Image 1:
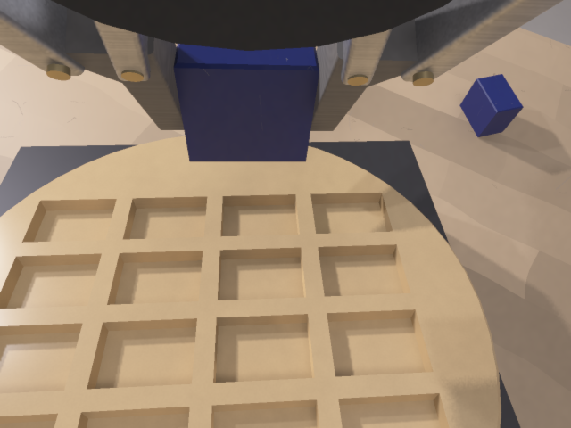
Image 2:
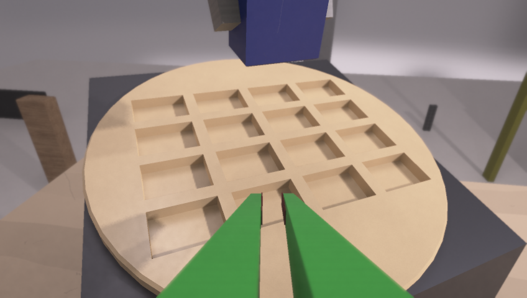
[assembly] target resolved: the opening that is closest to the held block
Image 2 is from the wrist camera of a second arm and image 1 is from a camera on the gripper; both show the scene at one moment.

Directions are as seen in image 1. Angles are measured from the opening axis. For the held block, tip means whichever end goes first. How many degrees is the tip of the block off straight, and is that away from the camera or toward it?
5°, away from the camera
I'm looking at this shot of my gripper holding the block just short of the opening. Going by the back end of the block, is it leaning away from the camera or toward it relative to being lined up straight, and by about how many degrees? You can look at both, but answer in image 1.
Toward the camera, 5°
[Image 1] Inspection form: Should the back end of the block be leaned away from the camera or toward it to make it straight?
The back end should be leaned 5° away from the camera.
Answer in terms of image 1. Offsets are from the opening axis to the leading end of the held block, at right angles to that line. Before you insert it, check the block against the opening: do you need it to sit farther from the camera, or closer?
Closer
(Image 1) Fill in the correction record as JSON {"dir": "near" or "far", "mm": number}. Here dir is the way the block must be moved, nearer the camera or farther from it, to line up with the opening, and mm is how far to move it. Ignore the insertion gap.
{"dir": "near", "mm": 4.2}
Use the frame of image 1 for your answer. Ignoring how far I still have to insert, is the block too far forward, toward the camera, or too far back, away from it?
It's too far back.
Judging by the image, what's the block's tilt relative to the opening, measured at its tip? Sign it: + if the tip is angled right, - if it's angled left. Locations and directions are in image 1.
-2°
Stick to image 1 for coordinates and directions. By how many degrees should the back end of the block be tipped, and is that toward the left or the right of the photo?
2°, toward the left.
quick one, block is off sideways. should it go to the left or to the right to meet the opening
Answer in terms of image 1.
to the right
